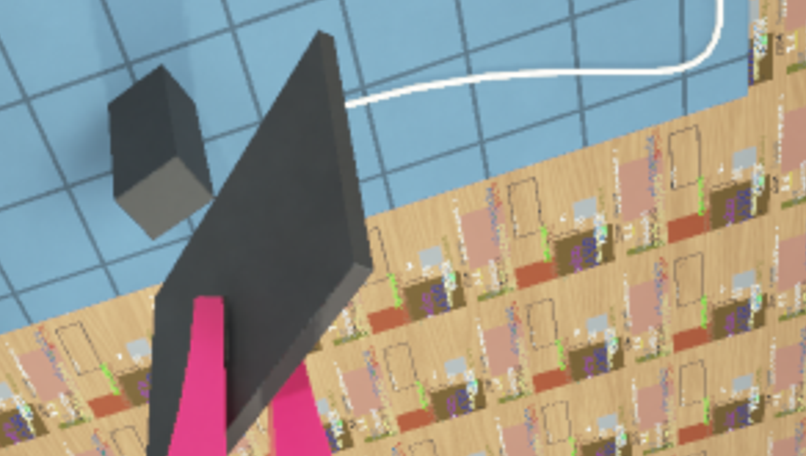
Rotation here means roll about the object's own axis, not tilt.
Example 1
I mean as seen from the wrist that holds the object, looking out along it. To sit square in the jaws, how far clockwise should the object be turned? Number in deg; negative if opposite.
-23
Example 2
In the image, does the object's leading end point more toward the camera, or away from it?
away
